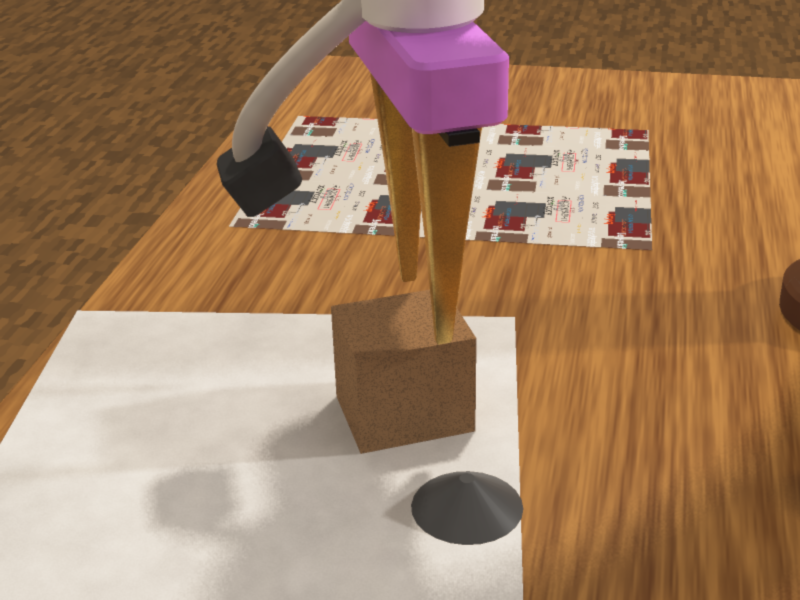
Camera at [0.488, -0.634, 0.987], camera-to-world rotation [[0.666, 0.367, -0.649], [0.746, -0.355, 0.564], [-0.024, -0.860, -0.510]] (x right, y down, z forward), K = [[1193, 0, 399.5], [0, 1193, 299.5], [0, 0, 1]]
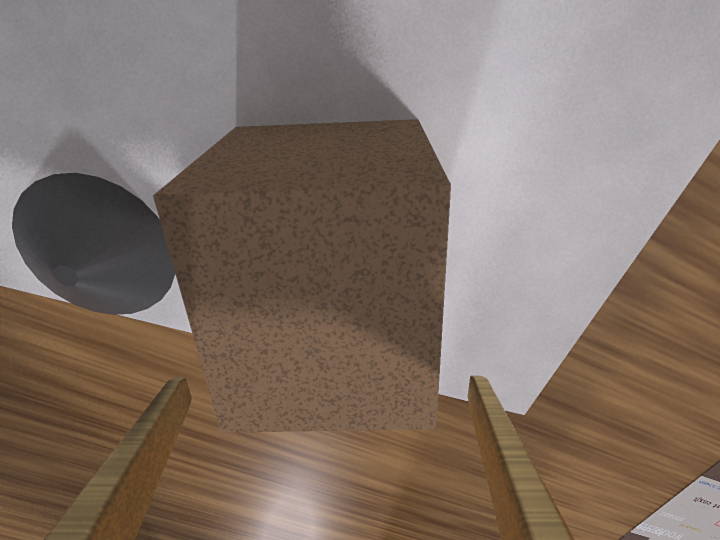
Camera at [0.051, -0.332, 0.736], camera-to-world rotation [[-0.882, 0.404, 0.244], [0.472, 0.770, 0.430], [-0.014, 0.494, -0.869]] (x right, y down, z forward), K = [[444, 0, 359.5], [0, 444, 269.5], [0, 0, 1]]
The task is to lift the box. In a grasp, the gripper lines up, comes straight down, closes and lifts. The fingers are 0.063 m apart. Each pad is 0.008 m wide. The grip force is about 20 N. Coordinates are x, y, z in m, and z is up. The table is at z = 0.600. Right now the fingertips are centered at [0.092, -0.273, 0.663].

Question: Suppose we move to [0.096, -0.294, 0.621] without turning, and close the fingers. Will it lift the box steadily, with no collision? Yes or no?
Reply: No

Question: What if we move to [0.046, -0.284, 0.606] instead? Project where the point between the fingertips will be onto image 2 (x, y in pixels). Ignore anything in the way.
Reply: [457, 173]

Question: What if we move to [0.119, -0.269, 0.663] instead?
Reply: [240, 435]

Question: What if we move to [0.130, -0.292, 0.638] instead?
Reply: [179, 323]
